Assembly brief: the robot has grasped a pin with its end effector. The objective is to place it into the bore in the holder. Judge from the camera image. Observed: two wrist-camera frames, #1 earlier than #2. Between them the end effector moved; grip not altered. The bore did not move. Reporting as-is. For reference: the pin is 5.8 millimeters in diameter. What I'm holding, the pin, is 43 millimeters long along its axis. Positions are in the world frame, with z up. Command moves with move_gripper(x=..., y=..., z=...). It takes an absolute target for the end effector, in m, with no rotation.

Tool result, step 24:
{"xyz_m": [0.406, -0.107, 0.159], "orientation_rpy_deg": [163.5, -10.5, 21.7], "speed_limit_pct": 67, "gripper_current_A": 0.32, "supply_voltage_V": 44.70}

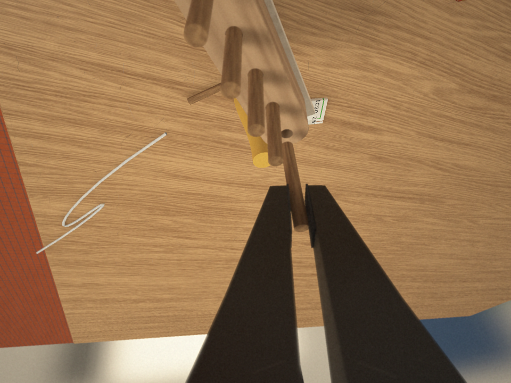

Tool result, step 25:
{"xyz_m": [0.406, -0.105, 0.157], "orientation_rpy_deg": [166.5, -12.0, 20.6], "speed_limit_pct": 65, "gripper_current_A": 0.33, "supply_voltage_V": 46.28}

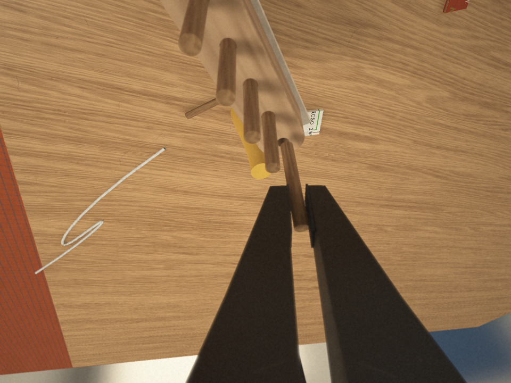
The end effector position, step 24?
[0.406, -0.107, 0.159]
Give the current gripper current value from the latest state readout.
0.33 A
